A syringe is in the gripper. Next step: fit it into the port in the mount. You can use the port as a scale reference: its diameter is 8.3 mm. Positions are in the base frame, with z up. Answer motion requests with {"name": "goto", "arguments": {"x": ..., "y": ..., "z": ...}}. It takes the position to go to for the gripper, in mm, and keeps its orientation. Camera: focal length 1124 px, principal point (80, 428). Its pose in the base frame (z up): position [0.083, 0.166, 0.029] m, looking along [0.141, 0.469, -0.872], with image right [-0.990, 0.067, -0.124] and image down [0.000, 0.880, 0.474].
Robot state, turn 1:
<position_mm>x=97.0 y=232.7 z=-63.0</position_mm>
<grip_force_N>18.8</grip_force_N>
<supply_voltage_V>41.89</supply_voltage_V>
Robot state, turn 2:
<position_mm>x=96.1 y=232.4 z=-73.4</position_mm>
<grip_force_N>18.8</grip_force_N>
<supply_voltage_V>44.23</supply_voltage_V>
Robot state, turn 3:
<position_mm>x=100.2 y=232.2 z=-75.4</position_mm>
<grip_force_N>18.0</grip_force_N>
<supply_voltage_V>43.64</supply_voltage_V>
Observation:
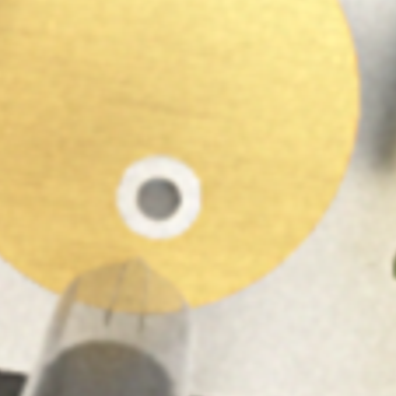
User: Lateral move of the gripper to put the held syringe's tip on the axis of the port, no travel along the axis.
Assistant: {"name": "goto", "arguments": {"x": 98.0, "y": 228.0, "z": -75.4}}

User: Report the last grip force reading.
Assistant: 18.0 N

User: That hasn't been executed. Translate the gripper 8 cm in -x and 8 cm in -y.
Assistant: {"name": "goto", "arguments": {"x": 20.2, "y": 152.2, "z": -75.4}}

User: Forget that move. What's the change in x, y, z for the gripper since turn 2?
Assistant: x=4.1 y=-0.2 z=-2.0
